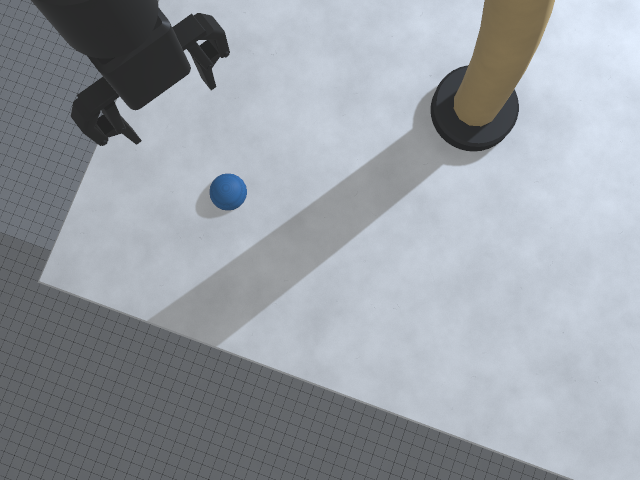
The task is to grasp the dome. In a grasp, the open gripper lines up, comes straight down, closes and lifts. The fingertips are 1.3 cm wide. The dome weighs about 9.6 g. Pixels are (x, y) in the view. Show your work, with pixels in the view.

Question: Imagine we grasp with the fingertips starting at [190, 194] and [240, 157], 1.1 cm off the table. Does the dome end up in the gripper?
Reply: Way in: clear.
The fingers overlap it by 0.5 cm from their tips.
They meet a corner or a slope.
That's too steep for friction to hold.
Answer: No.
